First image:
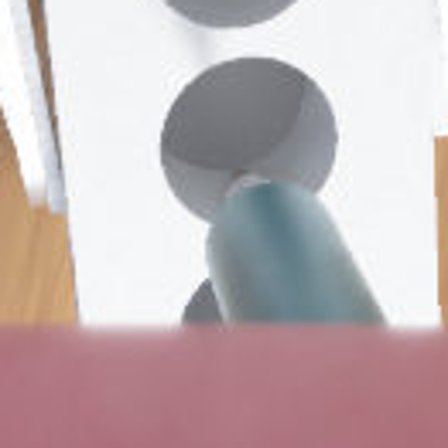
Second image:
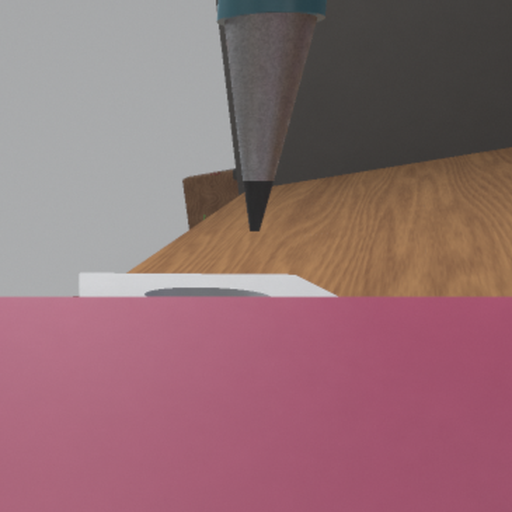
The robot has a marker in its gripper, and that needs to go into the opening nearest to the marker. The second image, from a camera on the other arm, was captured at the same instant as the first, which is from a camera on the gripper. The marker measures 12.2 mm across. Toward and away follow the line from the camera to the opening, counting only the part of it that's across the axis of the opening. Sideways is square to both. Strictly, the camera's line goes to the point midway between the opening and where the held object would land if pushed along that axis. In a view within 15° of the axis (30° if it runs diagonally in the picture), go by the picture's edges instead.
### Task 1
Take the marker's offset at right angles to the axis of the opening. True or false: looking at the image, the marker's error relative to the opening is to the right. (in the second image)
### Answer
True
